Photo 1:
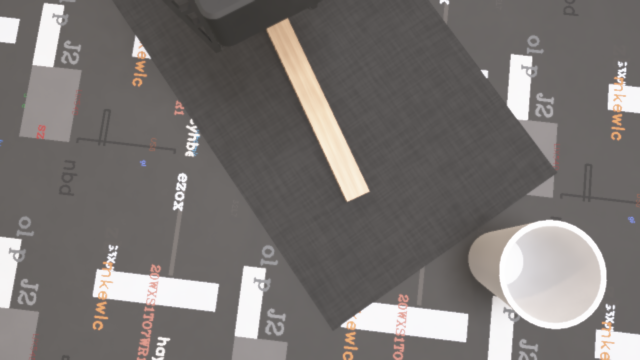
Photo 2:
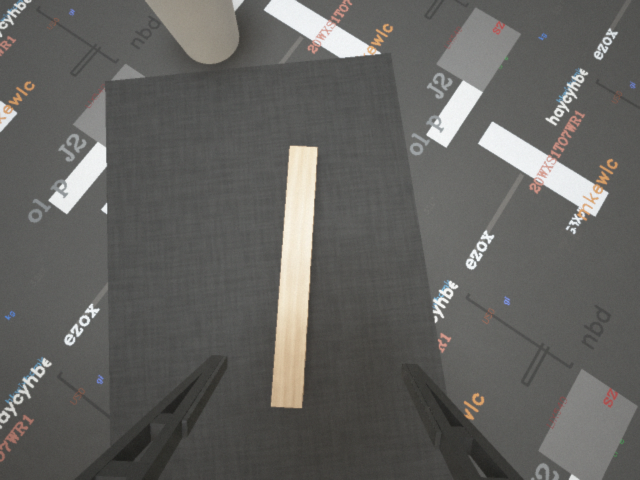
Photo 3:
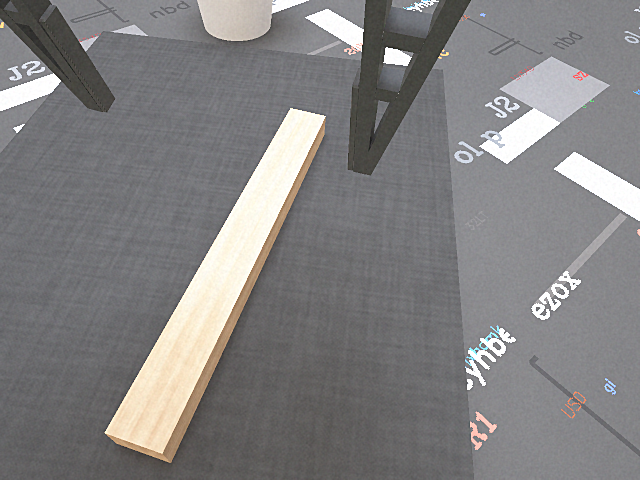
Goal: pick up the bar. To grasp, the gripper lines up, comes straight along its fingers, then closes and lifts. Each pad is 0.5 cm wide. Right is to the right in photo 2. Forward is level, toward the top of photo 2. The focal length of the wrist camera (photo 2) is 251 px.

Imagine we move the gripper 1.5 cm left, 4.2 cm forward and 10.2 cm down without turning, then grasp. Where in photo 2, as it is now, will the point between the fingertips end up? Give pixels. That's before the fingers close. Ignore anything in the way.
(298, 264)

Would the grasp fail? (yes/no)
no

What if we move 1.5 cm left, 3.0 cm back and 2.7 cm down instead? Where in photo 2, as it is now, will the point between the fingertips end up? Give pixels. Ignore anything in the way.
(285, 409)

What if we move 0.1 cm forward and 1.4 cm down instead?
(314, 350)

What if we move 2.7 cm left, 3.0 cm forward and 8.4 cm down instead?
(279, 280)

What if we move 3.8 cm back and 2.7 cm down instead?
(315, 428)
